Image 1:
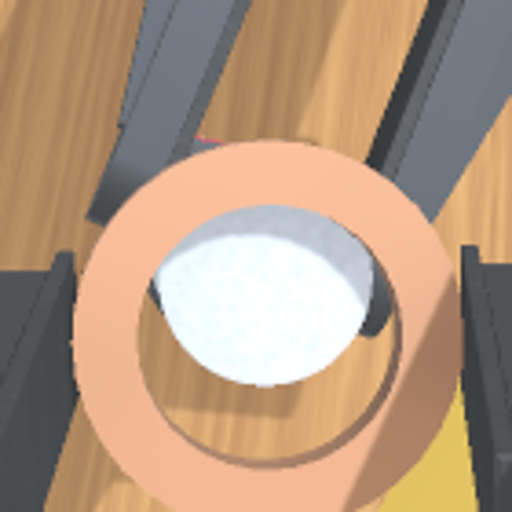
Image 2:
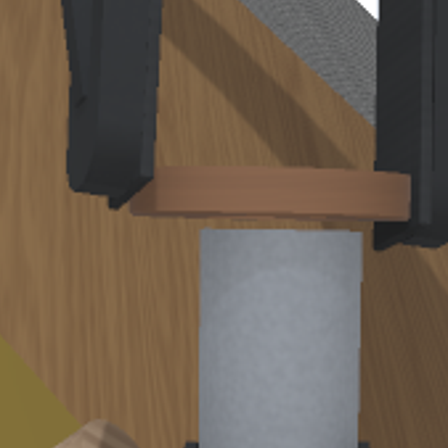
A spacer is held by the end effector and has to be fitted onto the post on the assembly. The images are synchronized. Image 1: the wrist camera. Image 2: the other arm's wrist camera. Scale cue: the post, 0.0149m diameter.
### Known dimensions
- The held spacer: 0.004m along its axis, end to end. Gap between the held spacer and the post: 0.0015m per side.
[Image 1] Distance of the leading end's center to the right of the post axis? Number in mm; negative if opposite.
-0.1
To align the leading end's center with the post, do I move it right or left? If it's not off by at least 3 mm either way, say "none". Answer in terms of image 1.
none
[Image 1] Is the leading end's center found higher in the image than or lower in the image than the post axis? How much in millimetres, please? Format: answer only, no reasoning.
lower, 3.5 mm
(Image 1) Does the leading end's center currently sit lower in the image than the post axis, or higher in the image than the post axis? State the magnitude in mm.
lower, 3.5 mm
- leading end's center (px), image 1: (265, 330)
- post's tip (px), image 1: (266, 278)
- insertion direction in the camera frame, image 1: [-0.13, -0.04, 0.99]
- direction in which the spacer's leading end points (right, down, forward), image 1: [-0.13, -0.04, 0.99]
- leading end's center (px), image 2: (269, 218)
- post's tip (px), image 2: (281, 230)
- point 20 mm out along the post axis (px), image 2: (284, 10)
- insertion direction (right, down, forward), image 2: [-0.02, 1.00, 0.09]
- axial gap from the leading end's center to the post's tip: 1.1 mm
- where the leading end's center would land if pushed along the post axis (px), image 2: (269, 230)
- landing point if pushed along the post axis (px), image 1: (264, 329)
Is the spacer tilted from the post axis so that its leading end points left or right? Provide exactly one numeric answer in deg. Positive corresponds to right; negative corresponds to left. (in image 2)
0.0
